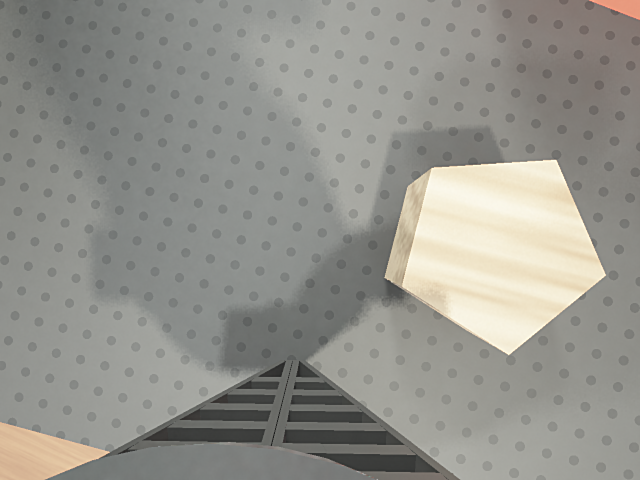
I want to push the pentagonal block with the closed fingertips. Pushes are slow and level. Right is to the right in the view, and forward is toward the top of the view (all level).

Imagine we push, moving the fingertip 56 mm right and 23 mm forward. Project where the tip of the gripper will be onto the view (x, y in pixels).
(482, 299)

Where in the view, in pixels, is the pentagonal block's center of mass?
(477, 248)

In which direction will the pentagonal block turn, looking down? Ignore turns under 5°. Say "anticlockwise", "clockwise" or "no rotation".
anticlockwise
